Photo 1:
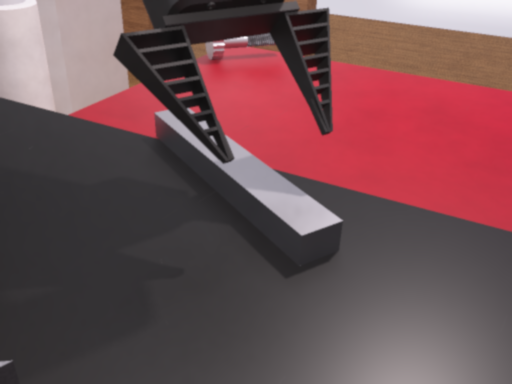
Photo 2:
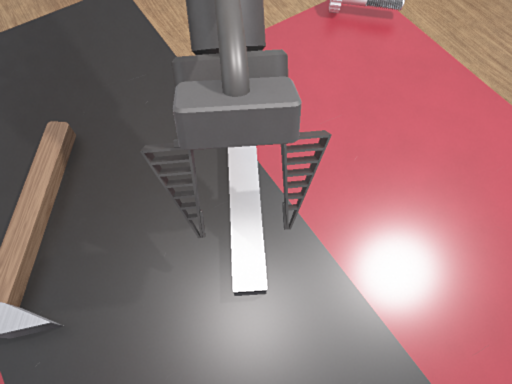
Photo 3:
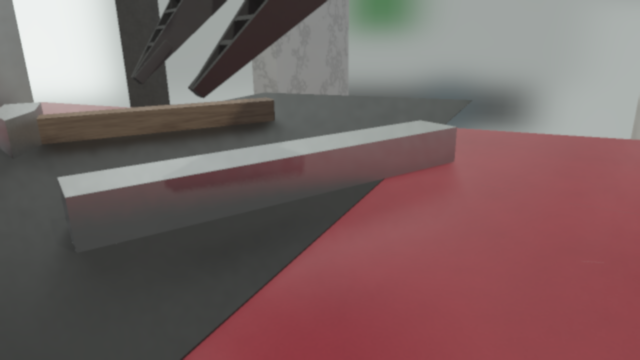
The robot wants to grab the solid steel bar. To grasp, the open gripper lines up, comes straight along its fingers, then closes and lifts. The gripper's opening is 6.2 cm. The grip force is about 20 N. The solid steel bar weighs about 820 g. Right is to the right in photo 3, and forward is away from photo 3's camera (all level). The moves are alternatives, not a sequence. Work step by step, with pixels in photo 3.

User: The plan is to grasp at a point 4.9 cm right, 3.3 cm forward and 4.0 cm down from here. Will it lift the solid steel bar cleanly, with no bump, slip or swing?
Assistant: Open fingertips: (266, 151) and (340, 177)
Their height above the table: 1.2 cm
Way in: clear.
The fingers overlap it by 1.4 cm from their tips.
Width at the pads: 2.7 cm
Once gripped, the pads press on it head-on.
Weight: about 820 g
Center of mass: (297, 167)
The pads can hold that.
Answer: Yes

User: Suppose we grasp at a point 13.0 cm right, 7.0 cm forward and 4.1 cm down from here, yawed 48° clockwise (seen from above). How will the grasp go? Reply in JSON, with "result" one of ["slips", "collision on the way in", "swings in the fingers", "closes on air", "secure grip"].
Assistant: Open fingertips: (453, 160) and (444, 134)
Their height above the table: 1.0 cm
Way in: clear.
The fingers overlap it by 0.8 cm from their tips.
They meet a corner or a slope.
That's too steep for friction to hold.
Answer: {"result": "slips"}

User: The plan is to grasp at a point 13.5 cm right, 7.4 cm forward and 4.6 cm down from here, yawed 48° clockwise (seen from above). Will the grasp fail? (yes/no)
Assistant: Open fingertips: (459, 166) and (449, 139)
Their height above the table: 0.6 cm
Way in: clear.
The fingers overlap it by 0.2 cm from their tips.
They meet a corner or a slope.
That's too steep for friction to hold.
Answer: yes

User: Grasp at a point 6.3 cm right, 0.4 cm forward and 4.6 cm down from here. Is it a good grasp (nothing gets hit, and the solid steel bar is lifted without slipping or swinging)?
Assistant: Open fingertips: (290, 177) and (384, 216)
Their height above the table: 0.6 cm
Way in: a finger hits the solid steel bar at (315, 141).
Answer: No

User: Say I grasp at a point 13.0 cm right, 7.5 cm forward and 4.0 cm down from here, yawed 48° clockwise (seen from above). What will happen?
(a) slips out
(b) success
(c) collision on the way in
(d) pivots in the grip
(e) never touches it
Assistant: Open fingertips: (451, 155) and (443, 131)
Their height above the table: 1.1 cm
Way in: clear.
The fingers overlap it by 0.8 cm from their tips.
They meet a corner or a slope.
That's too steep for friction to hold.
Answer: a

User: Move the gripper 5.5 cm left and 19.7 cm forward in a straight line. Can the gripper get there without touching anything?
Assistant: Path of the gripper's tip: (161, 86) to (176, 63)
Height above the table: 5.1 cm to 5.1 cm
Nothing is in the way.
Answer: Yes.
